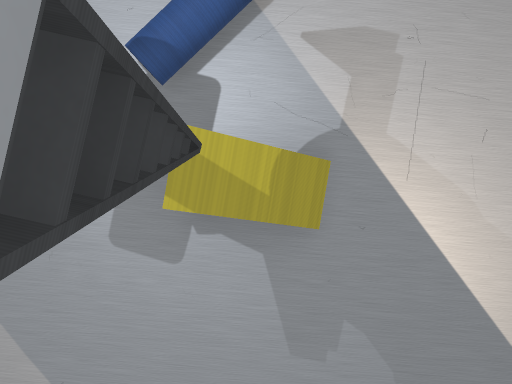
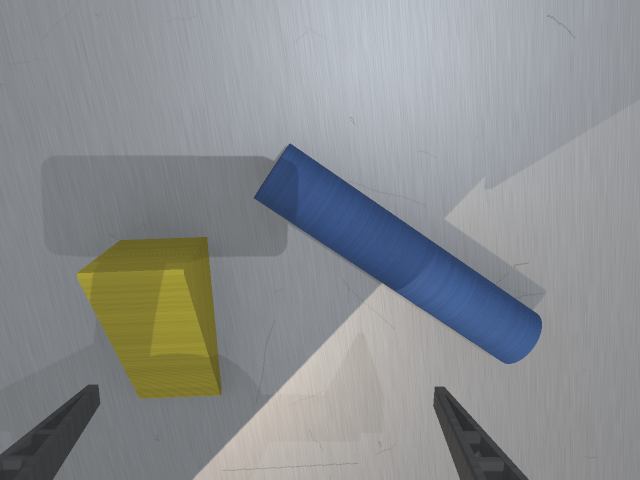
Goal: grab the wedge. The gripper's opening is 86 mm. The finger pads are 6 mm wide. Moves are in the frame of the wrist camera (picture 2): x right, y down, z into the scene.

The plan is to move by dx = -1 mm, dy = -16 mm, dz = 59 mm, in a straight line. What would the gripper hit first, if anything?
The wedge

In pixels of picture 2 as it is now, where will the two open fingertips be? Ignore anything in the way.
(163, 303) and (396, 305)
